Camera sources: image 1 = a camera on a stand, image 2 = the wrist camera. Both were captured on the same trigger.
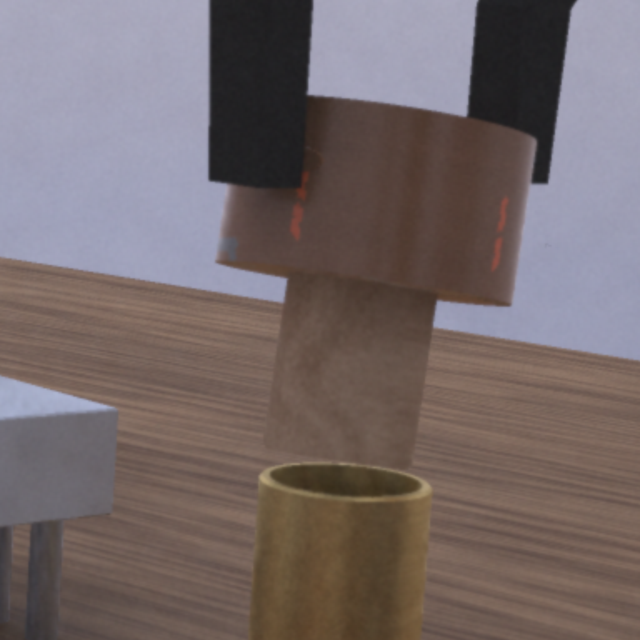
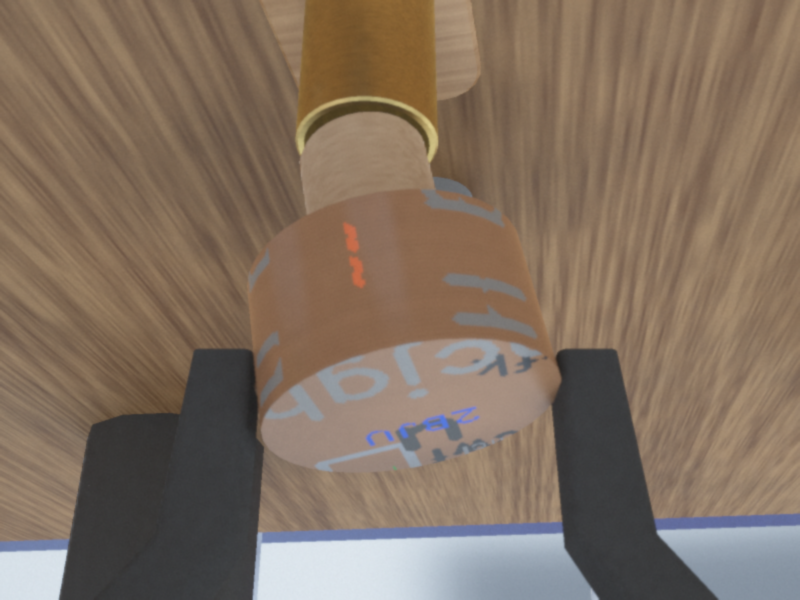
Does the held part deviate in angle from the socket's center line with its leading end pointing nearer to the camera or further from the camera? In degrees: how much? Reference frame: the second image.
4° further

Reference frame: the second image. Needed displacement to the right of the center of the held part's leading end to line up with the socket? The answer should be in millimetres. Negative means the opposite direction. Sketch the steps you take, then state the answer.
Leading end at (361, 154), socket at (366, 146)
Gap along the axis ≈ 2.5 mm
Pushed straight in, it lands at (362, 141)
Its miss has a component of 4.8 px to the left
Scale that way ≈ 6.56 px/mm
Offset = 4.8 / 6.56 = 0.7 mm
So: 0.7

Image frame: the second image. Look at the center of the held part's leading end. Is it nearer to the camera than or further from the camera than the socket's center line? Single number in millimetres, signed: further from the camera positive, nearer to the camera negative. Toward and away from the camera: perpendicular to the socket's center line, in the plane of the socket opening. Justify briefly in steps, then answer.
The second image: leading end at (361, 154), socket at (366, 146)
The first image: leading end at (336, 458), socket at (345, 479)
Let g be the gap along the axis, d the offset away from the second image's camera, and s the offset to the right in the second image
s ≈ -0.7 mm
In the second image it looks 1.2 mm out along the axis: 0.79 g + 0.62 d = 1.2
In the first image it looks 2.5 mm out along the axis: 0.98 g - 0.14 d + 0.14 s = 2.5
Solving: g = 2.5 mm, d = -1.2 mm
So: -1.2

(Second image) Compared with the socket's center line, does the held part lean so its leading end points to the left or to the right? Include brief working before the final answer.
Leading end at (361, 154)
30 mm back along its center line: (395, 325)
If it were straight, that would be at (357, 334)
The difference has a component of 37.9 px to the right
At about 7.49 px/mm, that's 37.9 / 7.49 = 5.1 mm
Its tail end leans asin(5.1 / 30) = 10° that way, so its leading end points to the left
So: Left
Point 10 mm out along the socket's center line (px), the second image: (365, 200)
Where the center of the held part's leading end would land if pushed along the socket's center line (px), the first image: (335, 478)
